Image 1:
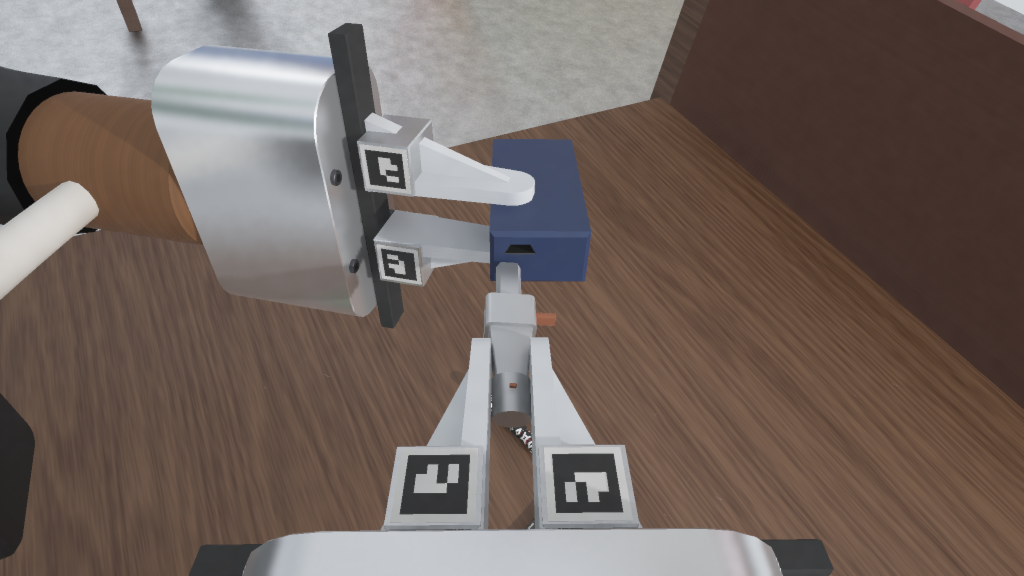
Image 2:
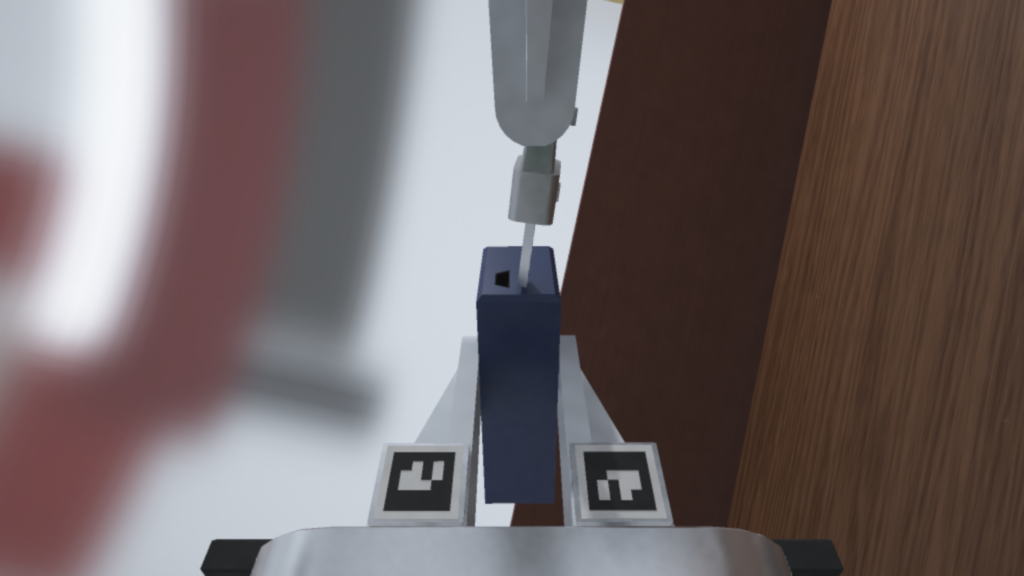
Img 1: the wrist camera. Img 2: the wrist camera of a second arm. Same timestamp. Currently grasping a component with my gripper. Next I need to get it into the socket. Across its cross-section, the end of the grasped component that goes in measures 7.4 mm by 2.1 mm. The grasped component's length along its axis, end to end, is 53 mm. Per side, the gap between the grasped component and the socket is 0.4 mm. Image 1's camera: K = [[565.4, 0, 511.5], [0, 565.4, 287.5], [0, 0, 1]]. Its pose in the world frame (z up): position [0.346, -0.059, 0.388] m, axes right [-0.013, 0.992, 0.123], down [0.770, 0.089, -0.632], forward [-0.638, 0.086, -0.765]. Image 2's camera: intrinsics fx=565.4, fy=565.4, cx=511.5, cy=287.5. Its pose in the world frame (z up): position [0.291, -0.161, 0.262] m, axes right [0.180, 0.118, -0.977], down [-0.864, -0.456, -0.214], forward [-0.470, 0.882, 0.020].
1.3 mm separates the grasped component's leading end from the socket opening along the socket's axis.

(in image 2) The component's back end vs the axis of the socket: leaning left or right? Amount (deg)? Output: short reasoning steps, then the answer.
Tip at [522, 280]
20 mm back along its center line: [534, 196]
If it were straight, that would be at [522, 195]
The difference has a component of 11.2 px right
At about 4.72 px/mm, that's 11.2 / 4.72 = 2.4 mm
Its back end leans asin(2.4 / 20) = 7° that way, so its tip points left
=> right, 7 deg

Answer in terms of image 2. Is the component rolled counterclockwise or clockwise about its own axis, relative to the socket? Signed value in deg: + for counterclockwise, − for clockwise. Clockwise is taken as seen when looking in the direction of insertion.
-5

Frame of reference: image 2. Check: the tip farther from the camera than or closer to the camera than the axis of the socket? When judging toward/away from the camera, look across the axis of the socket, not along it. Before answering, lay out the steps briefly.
Image 2: tip at [522, 280], socket at [502, 278]
Image 1: tip at [508, 264], socket at [520, 249]
Let g be the gap along the axis, d the offset away from image 2's camera, and s the offset to the right in image 2
s ≈ 4.7 mm
In image 2 it looks -0.5 mm out along the axis: 0.9 g + 0.44 d - 0.01 s = -0.5
In image 1 it looks -3.7 mm across the axis (right is positive): 1.0 d - 0.04 s = -3.7
Solving: g = 1.2 mm, d = -3.5 mm
=> closer
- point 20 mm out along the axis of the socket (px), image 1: [521, 292]
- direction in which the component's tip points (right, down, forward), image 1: [-0.02, -0.72, 0.69]
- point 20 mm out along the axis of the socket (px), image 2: [500, 196]
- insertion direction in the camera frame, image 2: [0.01, 0.89, 0.46]
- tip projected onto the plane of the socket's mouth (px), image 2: [522, 285]
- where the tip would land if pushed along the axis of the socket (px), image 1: [508, 262]

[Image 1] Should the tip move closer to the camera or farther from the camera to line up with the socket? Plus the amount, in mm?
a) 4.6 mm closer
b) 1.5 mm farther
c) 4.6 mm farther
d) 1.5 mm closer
a
